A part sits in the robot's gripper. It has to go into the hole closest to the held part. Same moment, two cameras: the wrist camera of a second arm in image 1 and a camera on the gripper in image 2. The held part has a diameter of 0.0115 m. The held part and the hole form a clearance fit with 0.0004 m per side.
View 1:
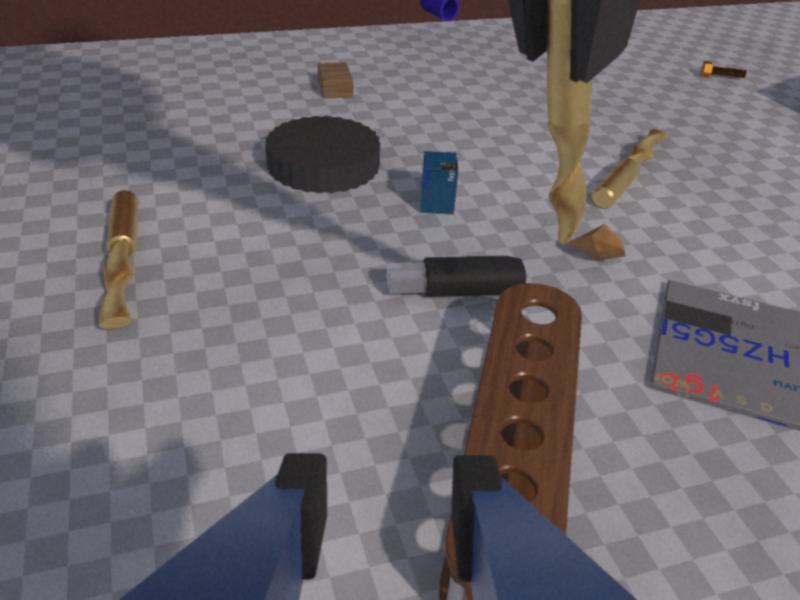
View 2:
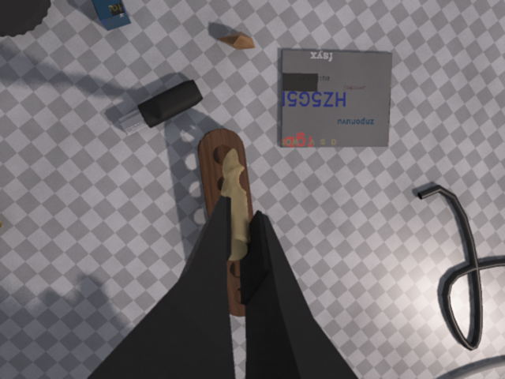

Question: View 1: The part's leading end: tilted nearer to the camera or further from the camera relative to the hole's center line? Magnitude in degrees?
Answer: 18° further
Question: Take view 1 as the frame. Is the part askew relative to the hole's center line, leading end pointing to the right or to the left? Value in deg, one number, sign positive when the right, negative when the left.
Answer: 7
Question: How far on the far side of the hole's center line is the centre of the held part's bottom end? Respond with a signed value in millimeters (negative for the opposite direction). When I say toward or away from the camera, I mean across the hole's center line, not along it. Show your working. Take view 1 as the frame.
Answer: Leading end at (566, 230), hole at (539, 311)
Gap along the axis ≈ 35.0 mm
Pushed straight in, it lands at (547, 314)
Its miss has a component of 0.9 px nearer to the camera
Scale that way ≈ 1.76 px/mm
Offset = 0.9 / 1.76 = 0.5 mm
Final answer: -0.5
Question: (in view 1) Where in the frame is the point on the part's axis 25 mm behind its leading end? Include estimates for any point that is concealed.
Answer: (567, 175)
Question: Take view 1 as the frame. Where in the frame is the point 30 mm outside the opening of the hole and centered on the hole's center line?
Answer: (554, 241)
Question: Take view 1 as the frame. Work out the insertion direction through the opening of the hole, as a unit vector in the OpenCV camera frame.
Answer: [-0.05, 0.78, 0.63]
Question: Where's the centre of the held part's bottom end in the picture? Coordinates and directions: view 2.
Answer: (233, 158)
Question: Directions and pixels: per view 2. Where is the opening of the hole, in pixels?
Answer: (222, 154)
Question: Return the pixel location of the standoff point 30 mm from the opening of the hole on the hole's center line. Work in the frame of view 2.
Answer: (226, 157)
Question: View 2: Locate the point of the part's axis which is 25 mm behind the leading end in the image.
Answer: (233, 176)
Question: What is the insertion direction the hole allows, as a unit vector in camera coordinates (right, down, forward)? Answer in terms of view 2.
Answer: [-0.16, -0.13, 0.98]
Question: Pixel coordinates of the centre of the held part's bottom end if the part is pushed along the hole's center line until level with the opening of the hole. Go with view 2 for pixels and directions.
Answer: (227, 155)
